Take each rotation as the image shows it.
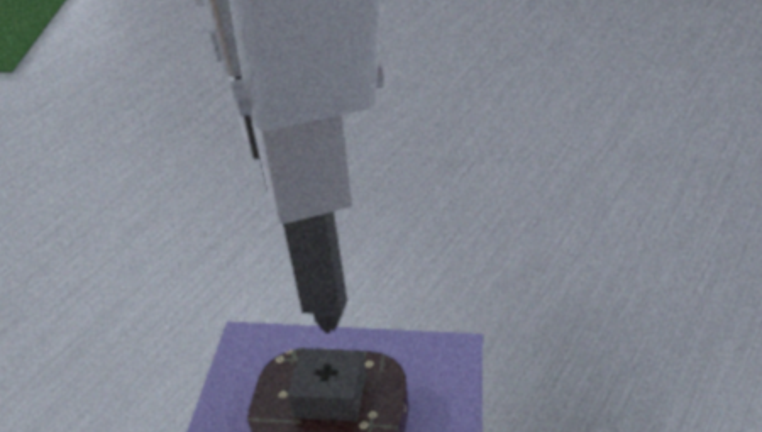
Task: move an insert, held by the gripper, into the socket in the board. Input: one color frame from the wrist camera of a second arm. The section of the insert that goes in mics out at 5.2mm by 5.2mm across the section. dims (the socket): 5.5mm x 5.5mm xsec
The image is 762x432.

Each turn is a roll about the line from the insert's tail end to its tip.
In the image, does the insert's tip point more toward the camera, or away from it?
away

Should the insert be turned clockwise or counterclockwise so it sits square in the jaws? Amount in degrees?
counterclockwise, 31 deg
